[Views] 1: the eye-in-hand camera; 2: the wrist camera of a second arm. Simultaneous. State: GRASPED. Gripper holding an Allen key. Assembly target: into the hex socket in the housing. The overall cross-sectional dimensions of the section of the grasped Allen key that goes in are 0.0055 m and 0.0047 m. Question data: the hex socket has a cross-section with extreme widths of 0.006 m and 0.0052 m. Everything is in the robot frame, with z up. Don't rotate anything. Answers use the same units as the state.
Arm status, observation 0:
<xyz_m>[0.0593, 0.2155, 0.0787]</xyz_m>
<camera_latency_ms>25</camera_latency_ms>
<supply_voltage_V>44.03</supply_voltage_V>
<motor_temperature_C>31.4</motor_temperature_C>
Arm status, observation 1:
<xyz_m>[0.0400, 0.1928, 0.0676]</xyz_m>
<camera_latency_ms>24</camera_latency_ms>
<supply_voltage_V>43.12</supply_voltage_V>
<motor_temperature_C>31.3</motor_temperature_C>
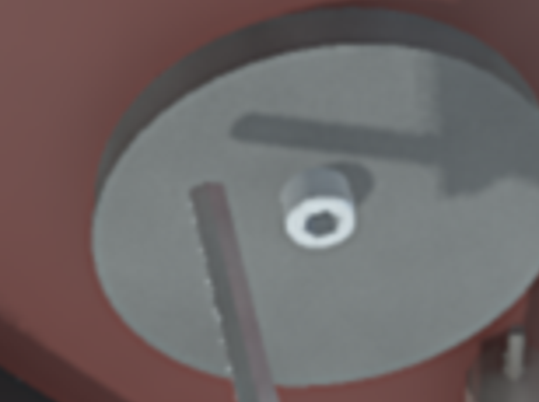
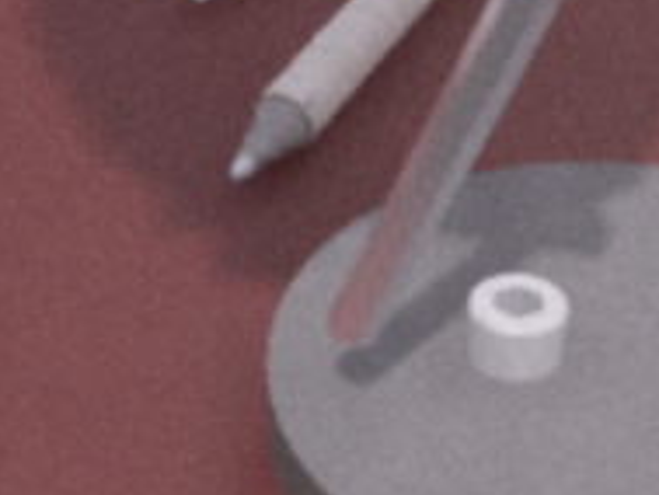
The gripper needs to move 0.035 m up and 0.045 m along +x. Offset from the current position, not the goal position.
[0.0450, 0.0000, 0.0350]
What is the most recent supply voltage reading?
43.12 V
